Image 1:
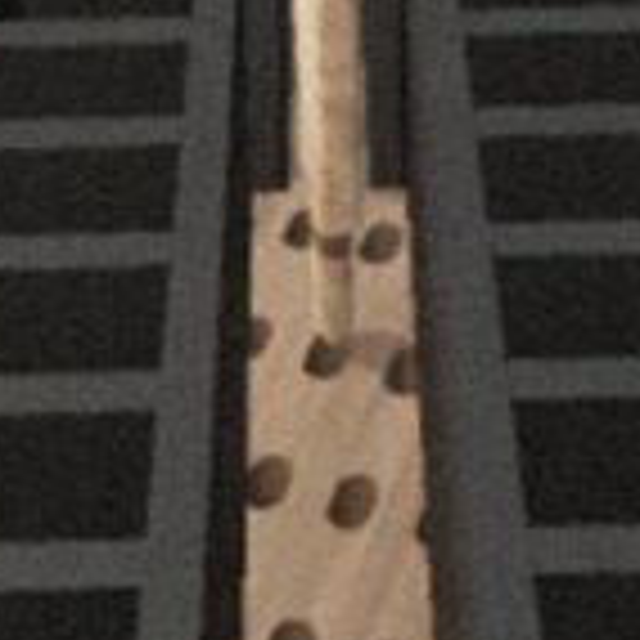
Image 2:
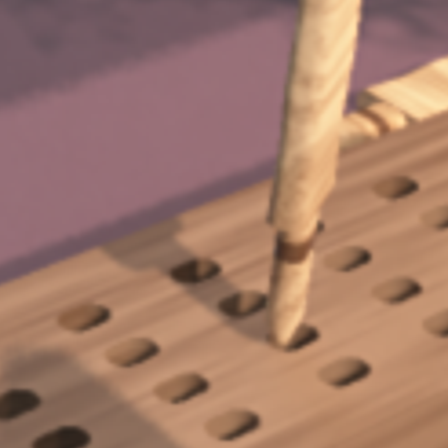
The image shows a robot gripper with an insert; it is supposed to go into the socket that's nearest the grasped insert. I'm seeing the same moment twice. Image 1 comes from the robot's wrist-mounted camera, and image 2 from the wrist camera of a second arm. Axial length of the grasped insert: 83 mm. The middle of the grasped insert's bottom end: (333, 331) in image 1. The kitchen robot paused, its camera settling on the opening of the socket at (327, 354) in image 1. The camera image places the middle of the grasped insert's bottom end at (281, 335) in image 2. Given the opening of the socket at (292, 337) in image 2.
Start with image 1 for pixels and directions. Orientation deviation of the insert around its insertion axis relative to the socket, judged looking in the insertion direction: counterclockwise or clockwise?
counterclockwise
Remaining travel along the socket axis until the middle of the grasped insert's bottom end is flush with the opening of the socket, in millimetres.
1 mm
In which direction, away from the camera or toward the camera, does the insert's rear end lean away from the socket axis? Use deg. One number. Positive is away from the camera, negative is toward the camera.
0
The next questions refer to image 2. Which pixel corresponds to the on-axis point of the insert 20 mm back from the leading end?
(306, 160)
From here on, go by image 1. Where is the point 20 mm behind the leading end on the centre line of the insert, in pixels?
(330, 141)
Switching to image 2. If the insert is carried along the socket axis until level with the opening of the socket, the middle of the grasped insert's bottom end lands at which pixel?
(280, 343)
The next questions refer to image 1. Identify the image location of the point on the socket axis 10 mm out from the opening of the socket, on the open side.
(325, 262)
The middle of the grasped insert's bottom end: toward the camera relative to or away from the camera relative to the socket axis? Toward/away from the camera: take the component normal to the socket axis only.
away
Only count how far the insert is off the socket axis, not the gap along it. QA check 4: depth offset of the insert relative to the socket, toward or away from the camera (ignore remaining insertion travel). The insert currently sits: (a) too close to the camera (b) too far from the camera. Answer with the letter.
b
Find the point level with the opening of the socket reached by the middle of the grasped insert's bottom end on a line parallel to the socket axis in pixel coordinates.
(334, 340)
